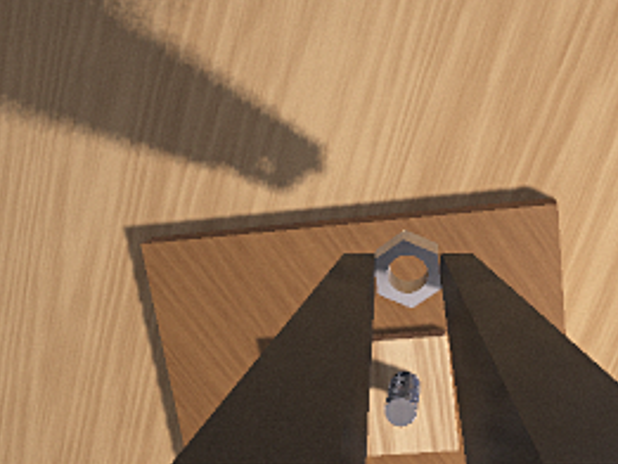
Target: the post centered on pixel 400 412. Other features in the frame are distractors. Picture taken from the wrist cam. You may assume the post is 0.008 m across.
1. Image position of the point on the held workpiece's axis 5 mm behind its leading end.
[407, 271]

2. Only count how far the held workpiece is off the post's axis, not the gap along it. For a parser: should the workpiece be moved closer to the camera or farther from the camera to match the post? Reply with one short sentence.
It should be moved farther from the camera.

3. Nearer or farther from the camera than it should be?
nearer

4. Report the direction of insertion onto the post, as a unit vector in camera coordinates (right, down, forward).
[0.09, -0.29, 0.95]

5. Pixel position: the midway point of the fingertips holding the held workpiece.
[408, 266]

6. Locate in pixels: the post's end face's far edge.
[397, 426]

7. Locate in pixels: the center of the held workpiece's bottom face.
[408, 262]

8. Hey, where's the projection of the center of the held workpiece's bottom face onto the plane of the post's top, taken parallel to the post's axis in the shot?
[412, 249]

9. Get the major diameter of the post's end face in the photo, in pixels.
32 px

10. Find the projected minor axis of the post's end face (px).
29 px

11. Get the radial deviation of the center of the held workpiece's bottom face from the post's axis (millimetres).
40.3 mm
